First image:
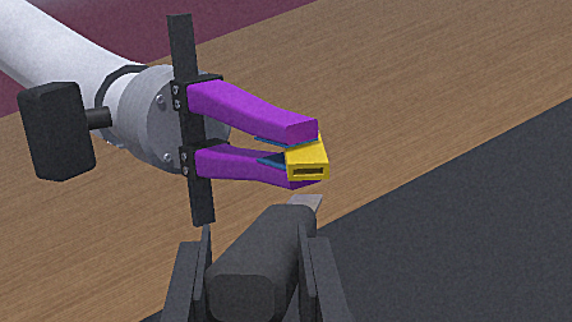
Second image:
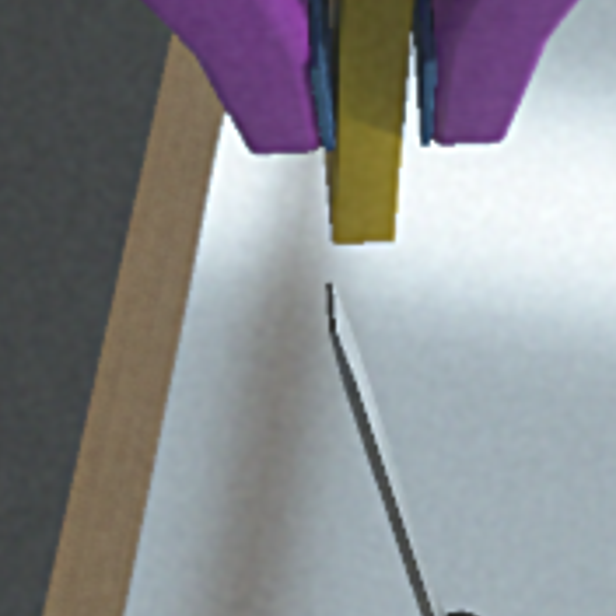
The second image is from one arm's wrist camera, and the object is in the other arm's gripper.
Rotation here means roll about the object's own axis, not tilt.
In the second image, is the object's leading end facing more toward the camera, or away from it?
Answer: Toward
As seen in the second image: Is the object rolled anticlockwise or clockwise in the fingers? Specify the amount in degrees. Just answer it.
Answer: 1° anticlockwise
